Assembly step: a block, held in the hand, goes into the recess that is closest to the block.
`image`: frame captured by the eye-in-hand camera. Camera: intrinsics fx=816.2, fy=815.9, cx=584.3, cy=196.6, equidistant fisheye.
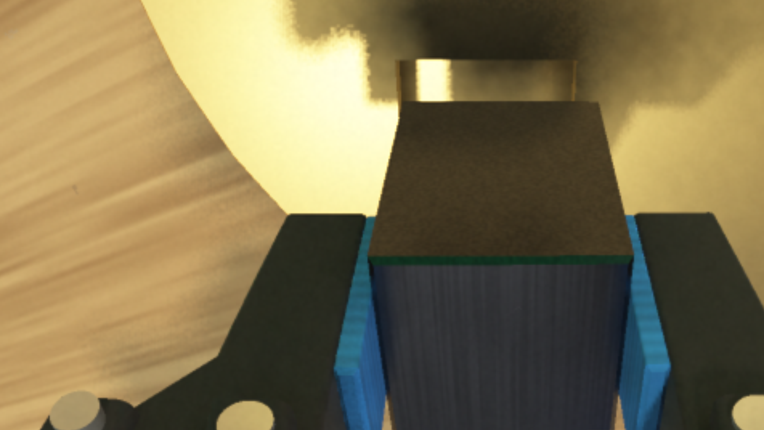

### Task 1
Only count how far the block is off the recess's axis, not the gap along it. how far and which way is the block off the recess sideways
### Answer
2.1 mm right
